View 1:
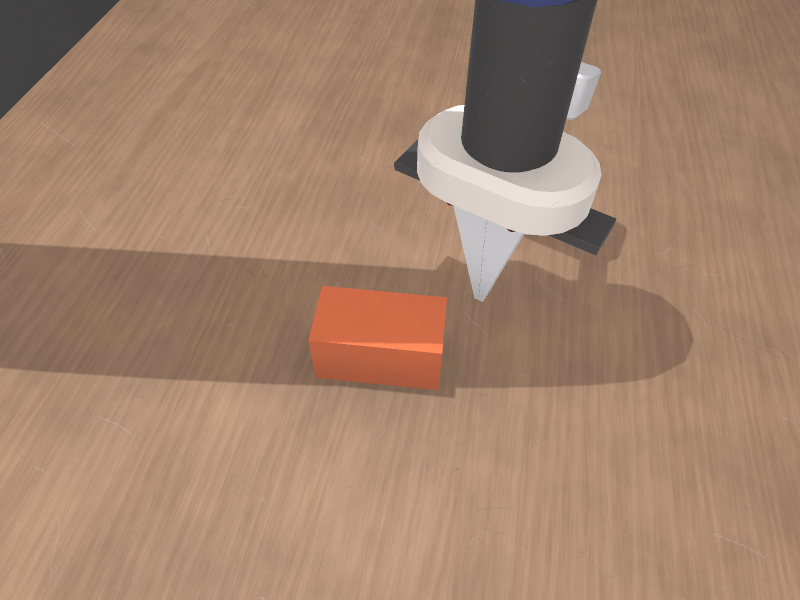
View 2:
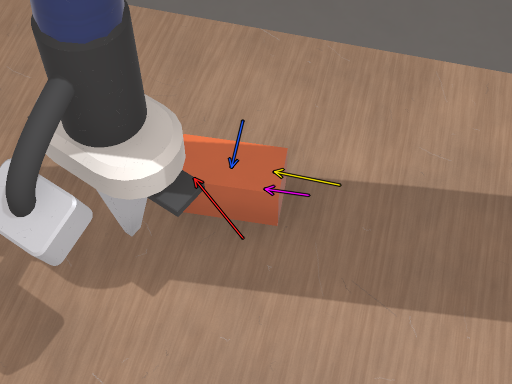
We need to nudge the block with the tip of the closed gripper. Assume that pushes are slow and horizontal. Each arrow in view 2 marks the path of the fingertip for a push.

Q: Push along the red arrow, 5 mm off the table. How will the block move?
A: It slides, and turns clockwise by about 35° (seen from above).

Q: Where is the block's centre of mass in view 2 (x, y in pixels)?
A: [230, 180]
